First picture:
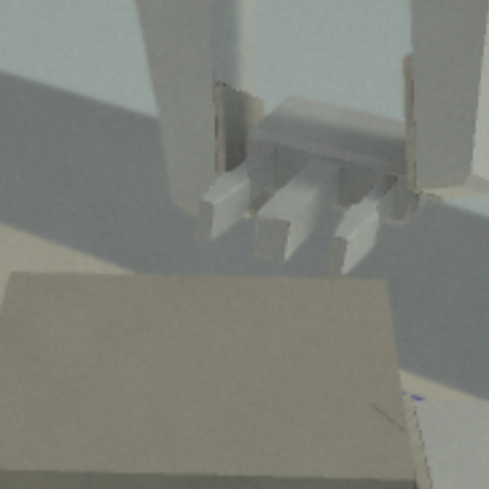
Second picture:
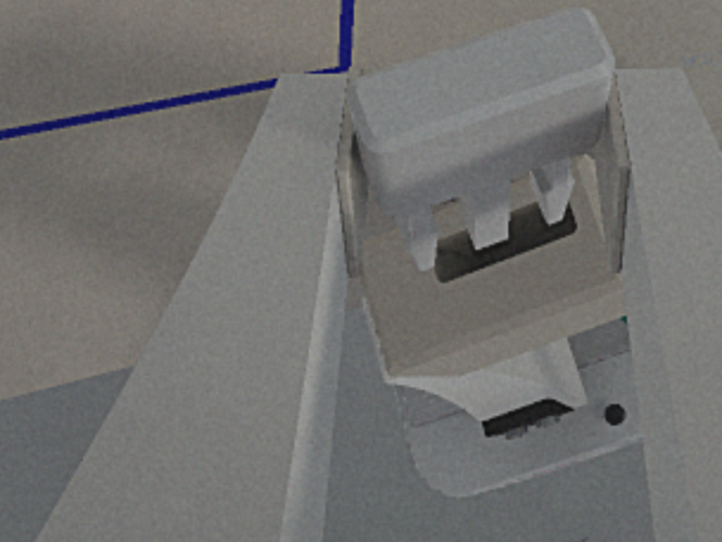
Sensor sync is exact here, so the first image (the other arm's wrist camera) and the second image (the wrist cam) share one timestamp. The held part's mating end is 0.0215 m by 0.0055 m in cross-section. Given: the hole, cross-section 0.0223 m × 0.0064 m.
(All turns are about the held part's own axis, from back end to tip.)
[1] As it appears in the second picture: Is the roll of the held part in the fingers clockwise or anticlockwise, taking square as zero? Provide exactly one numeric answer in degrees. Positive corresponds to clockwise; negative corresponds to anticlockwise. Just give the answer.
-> -20
